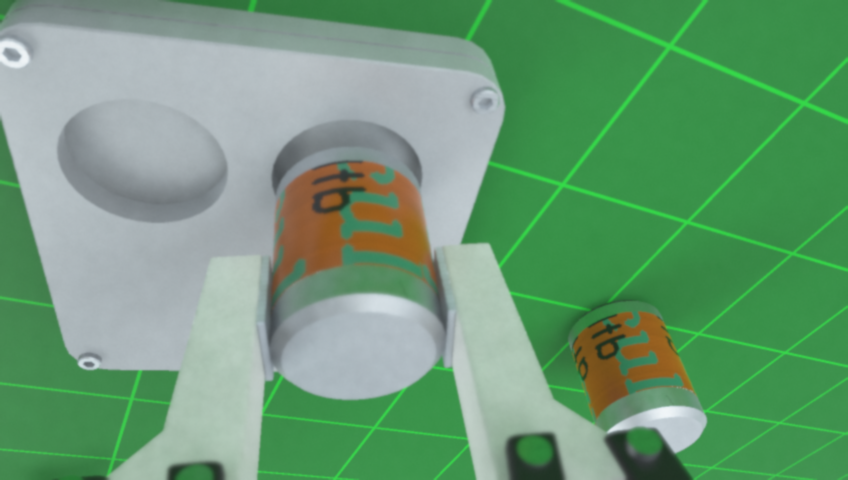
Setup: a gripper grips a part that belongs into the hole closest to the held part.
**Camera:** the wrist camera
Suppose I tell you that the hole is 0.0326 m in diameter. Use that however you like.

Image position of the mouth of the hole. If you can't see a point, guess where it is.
(348, 181)
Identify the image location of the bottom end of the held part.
(349, 197)
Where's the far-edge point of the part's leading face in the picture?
(351, 239)
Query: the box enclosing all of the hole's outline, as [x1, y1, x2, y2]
[271, 119, 422, 233]
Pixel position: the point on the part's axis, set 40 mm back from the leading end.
(359, 355)
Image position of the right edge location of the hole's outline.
(422, 176)
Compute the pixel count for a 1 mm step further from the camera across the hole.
3.5
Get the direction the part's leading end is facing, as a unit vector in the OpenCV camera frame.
[-0.12, -0.72, 0.68]
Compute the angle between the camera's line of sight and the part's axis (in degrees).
42.9°
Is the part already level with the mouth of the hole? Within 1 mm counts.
no
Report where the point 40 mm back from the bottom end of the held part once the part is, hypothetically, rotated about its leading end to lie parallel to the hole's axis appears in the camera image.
(359, 354)
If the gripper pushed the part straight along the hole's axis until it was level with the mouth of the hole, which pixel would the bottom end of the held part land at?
(347, 180)
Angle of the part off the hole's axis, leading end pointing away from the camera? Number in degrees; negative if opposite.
-0.1
